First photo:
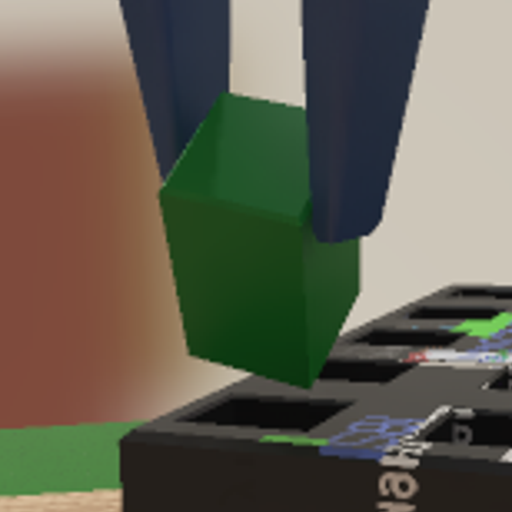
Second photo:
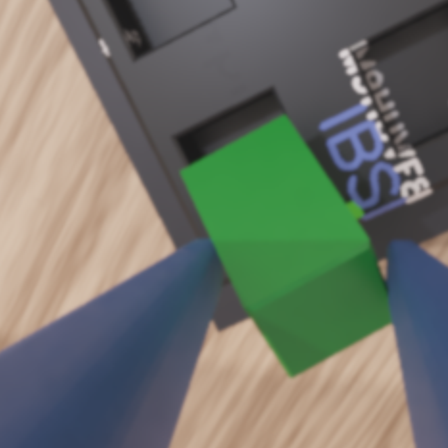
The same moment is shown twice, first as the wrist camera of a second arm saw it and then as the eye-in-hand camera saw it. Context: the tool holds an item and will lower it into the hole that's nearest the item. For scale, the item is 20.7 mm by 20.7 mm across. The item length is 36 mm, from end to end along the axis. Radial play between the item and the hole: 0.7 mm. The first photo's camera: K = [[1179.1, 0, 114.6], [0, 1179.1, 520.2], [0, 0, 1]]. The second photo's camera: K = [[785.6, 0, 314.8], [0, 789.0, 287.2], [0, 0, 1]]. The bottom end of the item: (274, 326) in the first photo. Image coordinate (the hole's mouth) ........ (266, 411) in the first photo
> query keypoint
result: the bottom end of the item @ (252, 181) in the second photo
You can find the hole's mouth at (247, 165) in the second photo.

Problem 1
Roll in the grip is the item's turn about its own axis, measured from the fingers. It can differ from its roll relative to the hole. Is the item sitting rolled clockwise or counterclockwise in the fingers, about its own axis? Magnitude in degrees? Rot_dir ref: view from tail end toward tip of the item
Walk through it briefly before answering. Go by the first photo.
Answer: Across its tip, its midline runs from (220, 312) to (331, 342)
Square in the fingers, that would run from (230, 299) to (321, 356)
So it's rolled about 18° counterclockwise
So: counterclockwise, 18°
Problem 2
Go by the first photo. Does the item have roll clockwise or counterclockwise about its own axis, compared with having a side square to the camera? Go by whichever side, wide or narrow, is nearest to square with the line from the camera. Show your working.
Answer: Across its tip, its midline runs from (220, 312) to (331, 342)
Square to the camera, that would run from (214, 333) to (335, 320)
So it's rolled about 27° clockwise
So: clockwise
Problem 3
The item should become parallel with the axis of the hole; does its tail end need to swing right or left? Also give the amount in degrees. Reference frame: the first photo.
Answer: right, 3°
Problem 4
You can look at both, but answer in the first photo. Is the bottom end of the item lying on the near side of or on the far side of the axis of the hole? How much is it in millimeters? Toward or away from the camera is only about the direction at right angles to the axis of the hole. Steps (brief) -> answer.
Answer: The first photo: tip at (274, 326), hole at (266, 411)
The second photo: tip at (252, 181), hole at (247, 165)
Let g be the gap along the axis, d the offset away from the first photo's camera, and s the offset to the right in the first photo
s ≈ 1.4 mm
In the first photo it looks 13.4 mm out along the axis: 0.98 g + 0.22 d = 13.4
In the second photo it looks 2.9 mm across the axis (down is positive): -0.94 d - 0.34 s = 2.9
Solving: g = 14.5 mm, d = -3.6 mm
So: near side, 3.6 mm
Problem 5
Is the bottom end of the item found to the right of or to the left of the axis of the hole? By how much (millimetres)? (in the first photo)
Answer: right, 1.4 mm
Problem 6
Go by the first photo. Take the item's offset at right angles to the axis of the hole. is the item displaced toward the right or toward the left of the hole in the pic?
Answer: toward the right
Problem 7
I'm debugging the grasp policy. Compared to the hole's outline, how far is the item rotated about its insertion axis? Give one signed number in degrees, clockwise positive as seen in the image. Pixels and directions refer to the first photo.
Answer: 2°
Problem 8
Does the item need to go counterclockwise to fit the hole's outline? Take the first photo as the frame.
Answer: Yes
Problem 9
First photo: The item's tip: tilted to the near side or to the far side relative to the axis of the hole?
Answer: far side
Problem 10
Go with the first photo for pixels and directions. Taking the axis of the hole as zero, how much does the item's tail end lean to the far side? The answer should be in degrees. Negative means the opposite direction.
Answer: -41
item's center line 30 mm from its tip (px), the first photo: (262, 186)
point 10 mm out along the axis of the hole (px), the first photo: (266, 351)
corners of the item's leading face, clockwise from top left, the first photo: (244, 269), (354, 297), (307, 388), (194, 356)
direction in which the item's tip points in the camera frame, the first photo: [0.17, 0.51, 0.84]
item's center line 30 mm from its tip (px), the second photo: (314, 290)
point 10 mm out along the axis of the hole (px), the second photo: (237, 170)
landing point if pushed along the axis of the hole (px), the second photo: (265, 172)
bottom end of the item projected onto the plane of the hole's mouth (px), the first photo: (275, 415)
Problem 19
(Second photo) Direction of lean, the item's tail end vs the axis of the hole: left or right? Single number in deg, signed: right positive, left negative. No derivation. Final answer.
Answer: 27
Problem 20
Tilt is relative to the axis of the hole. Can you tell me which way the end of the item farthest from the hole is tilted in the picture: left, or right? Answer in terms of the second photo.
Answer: Right
